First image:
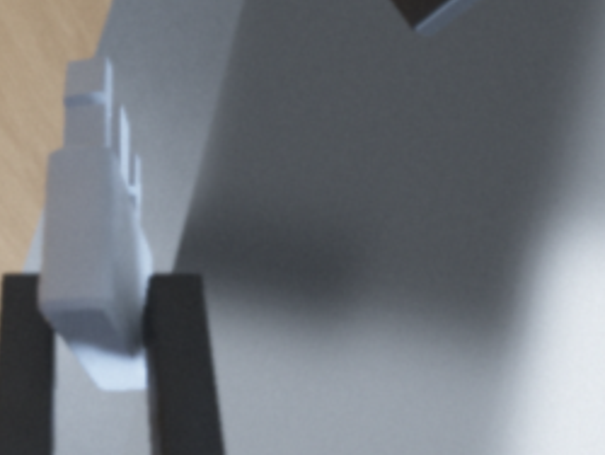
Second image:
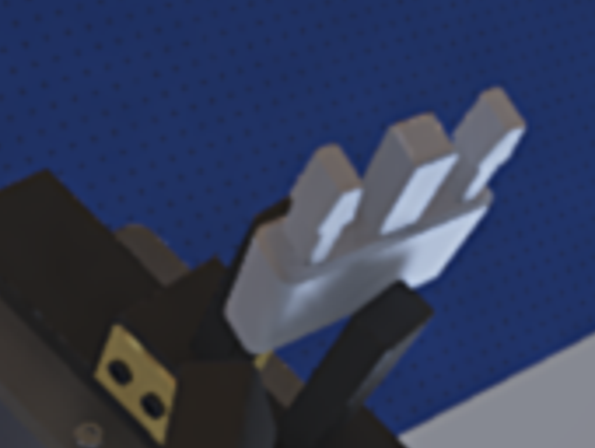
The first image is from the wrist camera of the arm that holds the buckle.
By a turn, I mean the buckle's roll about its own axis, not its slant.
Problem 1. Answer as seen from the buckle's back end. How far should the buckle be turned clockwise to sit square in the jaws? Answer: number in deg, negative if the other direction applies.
14
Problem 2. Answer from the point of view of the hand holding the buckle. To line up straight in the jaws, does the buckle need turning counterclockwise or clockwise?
clockwise
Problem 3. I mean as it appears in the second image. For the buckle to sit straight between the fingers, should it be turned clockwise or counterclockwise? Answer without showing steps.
counterclockwise
